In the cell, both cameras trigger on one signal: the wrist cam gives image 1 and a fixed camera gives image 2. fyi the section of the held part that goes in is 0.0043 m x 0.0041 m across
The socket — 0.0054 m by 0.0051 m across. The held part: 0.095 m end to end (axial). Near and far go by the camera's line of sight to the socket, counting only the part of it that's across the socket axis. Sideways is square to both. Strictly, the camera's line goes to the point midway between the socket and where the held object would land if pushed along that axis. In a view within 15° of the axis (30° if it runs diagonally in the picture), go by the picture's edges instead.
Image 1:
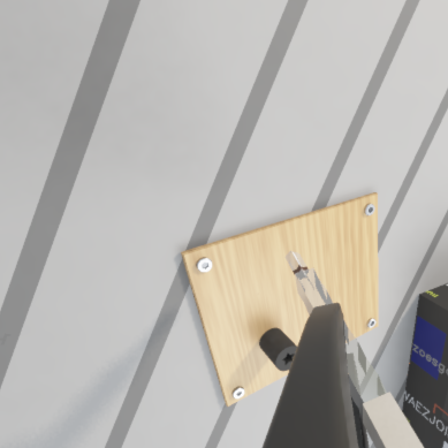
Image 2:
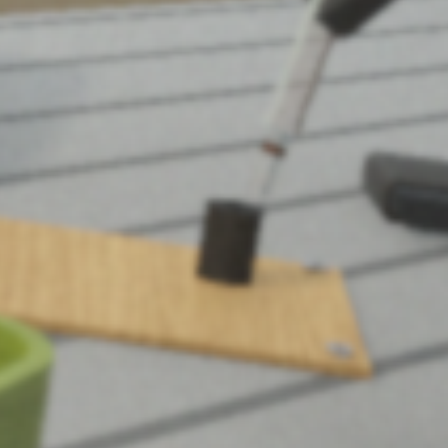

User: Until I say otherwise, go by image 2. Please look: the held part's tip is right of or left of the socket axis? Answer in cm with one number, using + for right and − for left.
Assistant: 0.30
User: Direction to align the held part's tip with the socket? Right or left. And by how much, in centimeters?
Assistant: 0.30 cm left
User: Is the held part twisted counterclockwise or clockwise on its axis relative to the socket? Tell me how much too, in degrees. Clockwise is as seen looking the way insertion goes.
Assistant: Can't tell exactly from this view: somewhere between 13.0° clockwise and 17.0° counterclockwise. A closer look or another angle would help.
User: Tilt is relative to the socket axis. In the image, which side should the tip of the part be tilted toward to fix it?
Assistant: Right
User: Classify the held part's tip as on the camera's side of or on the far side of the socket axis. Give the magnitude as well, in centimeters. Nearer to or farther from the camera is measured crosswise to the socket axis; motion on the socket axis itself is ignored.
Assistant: 4.89 cm to the camera's side
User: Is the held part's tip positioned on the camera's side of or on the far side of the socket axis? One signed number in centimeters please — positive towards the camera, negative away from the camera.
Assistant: 4.89
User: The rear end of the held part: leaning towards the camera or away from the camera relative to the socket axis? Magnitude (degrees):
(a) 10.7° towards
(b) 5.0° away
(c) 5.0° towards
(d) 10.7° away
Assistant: d
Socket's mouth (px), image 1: [288, 358]
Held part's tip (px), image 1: [290, 253]
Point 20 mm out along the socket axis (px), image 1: [317, 391]
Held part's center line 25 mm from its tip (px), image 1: [321, 310]
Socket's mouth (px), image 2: [235, 205]
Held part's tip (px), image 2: [253, 202]
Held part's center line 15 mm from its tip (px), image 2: [285, 118]
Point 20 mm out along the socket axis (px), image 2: [252, 99]
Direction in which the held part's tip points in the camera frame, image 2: [-0.36, 0.93, -0.07]
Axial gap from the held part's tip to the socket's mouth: 1.15 cm
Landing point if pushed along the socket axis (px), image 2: [242, 268]
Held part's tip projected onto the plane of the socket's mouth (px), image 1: [272, 241]
